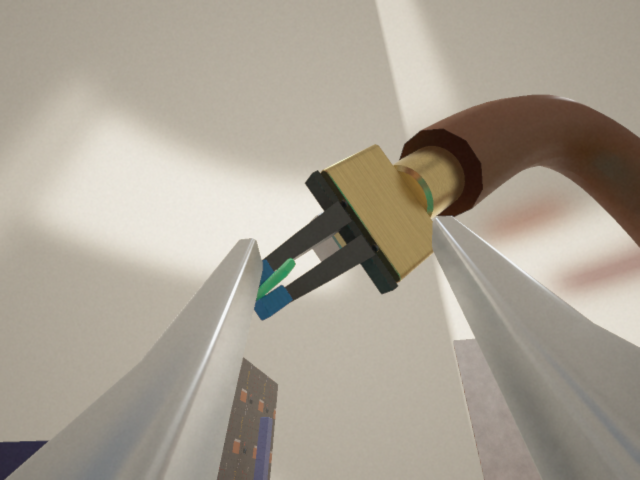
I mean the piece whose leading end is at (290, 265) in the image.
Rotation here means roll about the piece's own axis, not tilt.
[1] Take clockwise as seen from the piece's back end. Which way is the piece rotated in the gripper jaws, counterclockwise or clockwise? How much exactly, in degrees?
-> clockwise, 17°
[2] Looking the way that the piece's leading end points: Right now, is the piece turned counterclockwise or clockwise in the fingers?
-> clockwise
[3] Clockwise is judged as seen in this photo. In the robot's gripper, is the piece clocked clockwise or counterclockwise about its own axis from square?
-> counterclockwise
